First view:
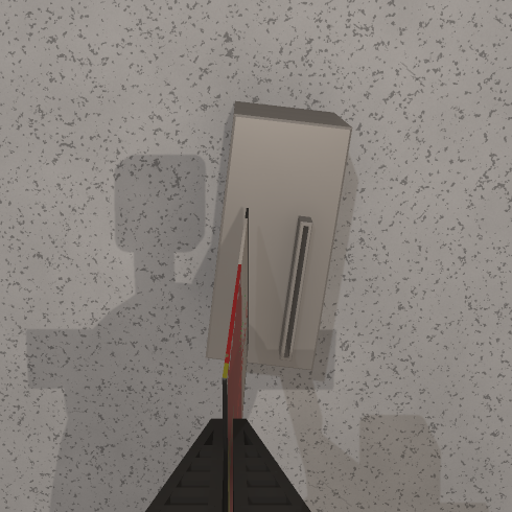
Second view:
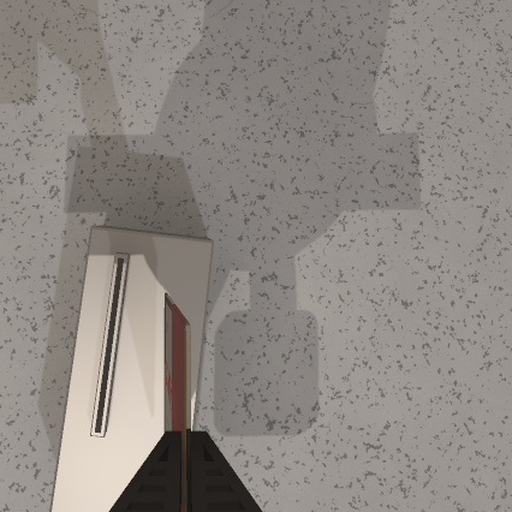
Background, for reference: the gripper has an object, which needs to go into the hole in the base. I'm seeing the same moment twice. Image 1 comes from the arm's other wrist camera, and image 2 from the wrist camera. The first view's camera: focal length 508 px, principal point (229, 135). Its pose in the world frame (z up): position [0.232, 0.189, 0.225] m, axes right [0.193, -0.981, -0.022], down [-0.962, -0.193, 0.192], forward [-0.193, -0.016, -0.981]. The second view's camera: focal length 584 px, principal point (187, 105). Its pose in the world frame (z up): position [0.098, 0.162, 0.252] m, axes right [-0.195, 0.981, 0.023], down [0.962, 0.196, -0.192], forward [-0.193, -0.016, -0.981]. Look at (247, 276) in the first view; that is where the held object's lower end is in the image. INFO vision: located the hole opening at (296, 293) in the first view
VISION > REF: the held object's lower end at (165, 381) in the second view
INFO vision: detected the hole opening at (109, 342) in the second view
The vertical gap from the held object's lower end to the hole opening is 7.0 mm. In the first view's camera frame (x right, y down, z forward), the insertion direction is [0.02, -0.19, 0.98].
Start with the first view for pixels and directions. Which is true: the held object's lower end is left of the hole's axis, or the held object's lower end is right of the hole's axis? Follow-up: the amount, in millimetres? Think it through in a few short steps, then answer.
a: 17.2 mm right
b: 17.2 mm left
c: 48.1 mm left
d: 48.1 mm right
Tip at (247, 276), hole at (296, 293)
Gap along the axis ≈ 7.0 mm
Pushed straight in, it lands at (247, 268)
Its miss has a component of 45.2 px left
Scale that way ≈ 2.63 px/mm
Offset = 45.2 / 2.63 = 17.2 mm
Final answer: b
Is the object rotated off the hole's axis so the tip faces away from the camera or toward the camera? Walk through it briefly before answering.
If it were straight, the object would be seen about 27° from end-on
It's seen about 30° from end-on
Its rear end leans 30 - 27 = 3° away from the camera, so its tip points toward the camera
Final answer: Toward
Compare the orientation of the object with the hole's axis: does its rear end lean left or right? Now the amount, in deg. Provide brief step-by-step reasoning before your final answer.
Tip at (247, 276)
50 mm back along its center line: (238, 370)
If it were straight, that would be at (249, 362)
The difference has a component of 12.6 px left
At about 3.7 px/mm, that's 12.6 / 3.7 = 3.4 mm
Its rear end leans asin(3.4 / 50) = 4° that way, so its tip points right
Final answer: 4 deg left
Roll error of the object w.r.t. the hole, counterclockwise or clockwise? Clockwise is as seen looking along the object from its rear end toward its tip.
Counterclockwise
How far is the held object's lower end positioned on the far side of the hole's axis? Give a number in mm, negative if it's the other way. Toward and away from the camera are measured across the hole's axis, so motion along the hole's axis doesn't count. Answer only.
-12.7
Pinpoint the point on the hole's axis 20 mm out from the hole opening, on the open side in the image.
(302, 322)
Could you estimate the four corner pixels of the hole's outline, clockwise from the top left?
(303, 226), (308, 227), (289, 357), (283, 356)
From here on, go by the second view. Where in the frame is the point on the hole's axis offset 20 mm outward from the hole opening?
(102, 356)
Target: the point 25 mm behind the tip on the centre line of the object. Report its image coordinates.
(169, 401)
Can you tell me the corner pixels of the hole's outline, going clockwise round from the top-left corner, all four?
(118, 258), (123, 259), (100, 431), (94, 431)
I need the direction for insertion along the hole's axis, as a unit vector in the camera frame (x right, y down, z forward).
[-0.02, 0.19, 0.98]
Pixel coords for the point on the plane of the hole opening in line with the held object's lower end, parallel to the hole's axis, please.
(165, 376)
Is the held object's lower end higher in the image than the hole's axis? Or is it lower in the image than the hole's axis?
Lower
